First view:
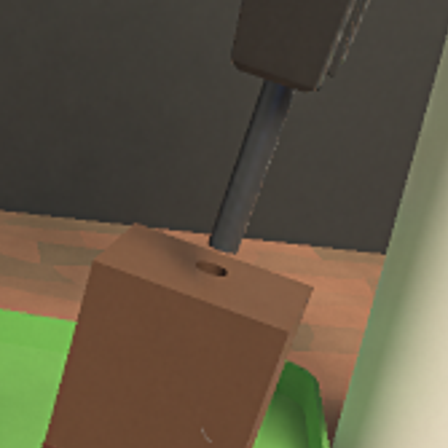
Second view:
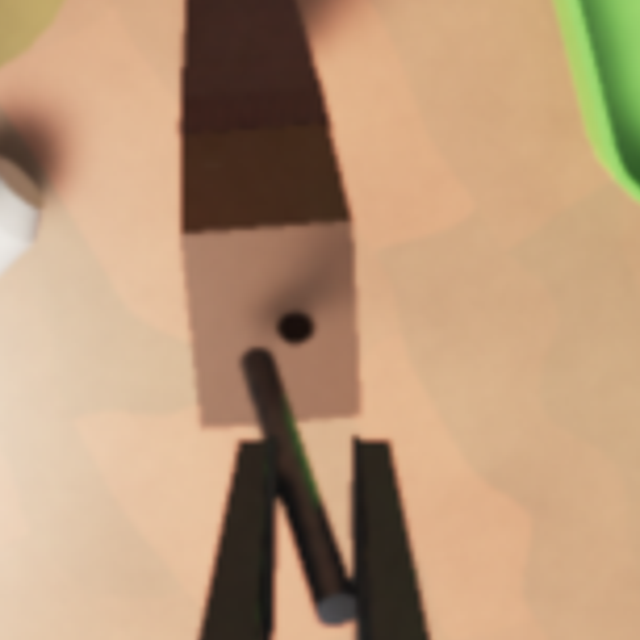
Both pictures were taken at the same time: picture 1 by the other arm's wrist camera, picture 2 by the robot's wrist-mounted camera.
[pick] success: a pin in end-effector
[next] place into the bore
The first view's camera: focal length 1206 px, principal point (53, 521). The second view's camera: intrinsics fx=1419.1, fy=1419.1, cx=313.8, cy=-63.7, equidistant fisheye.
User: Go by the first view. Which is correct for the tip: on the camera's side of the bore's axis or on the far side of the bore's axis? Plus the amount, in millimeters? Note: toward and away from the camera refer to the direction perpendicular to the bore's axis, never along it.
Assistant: 5.5 mm to the camera's side
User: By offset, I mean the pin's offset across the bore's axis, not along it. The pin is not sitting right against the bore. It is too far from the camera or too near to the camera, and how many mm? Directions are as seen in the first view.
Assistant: Too near to the camera, by 5.5 mm.
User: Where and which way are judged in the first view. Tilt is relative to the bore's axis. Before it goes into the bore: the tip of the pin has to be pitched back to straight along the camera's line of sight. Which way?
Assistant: Away from the lens
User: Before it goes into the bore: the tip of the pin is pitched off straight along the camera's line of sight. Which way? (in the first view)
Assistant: Toward the lens
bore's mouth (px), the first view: (211, 268)
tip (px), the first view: (222, 248)
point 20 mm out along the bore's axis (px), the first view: (254, 139)
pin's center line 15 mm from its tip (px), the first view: (258, 146)
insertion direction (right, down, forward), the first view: [-0.23, 0.81, 0.54]
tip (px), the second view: (257, 362)
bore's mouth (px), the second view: (295, 328)
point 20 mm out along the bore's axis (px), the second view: (308, 416)
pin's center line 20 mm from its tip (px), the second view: (286, 453)
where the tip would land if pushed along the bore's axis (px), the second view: (255, 339)
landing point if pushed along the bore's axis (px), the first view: (211, 281)
